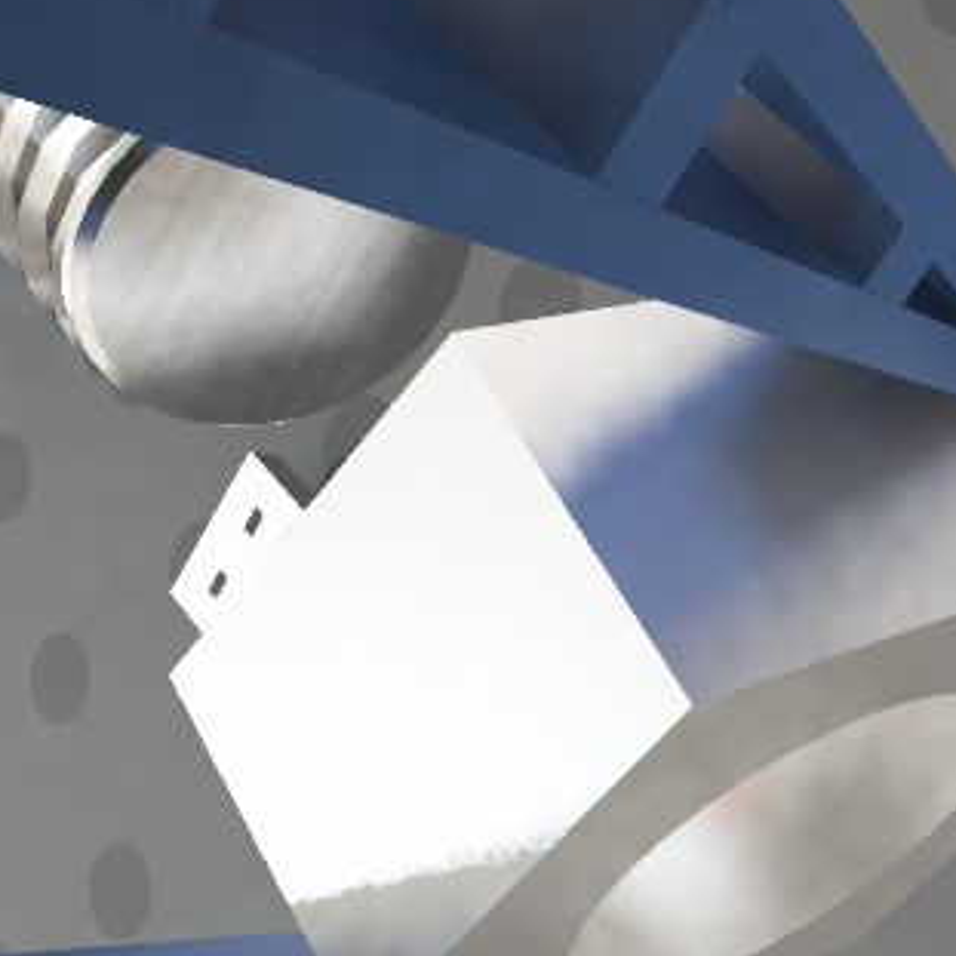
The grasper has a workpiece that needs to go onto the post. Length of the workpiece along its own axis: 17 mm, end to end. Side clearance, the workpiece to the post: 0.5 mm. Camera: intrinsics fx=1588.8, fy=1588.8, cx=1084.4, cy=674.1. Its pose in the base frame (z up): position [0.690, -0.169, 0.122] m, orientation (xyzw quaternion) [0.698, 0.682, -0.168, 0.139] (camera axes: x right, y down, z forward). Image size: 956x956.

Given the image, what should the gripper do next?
Tilt the workpiece's tail end 8.4° right and 4.3° towards the camera, pivoting on its leading end. Shift the workpiece 1.9 mm left and 3.9 mm towards the camera. Then guide it straight on.
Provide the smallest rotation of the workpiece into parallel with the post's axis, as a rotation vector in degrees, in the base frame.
[0, 0, 9]
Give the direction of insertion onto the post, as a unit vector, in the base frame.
[-0.67, -0.74, 0.00]
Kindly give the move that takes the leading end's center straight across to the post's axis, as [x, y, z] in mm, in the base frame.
[0.0, 0.0, 4.3]
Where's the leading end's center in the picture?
(606,552)
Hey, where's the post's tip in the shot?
(293,269)
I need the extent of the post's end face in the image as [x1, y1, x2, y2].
[87, 93, 468, 423]
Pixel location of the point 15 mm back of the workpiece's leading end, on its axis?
(775,813)
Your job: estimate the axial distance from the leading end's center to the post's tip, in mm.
20.8 mm
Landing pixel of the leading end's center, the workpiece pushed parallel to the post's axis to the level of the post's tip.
(368,292)
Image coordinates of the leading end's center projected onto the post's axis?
(538,541)
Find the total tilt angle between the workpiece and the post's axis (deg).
9.4°
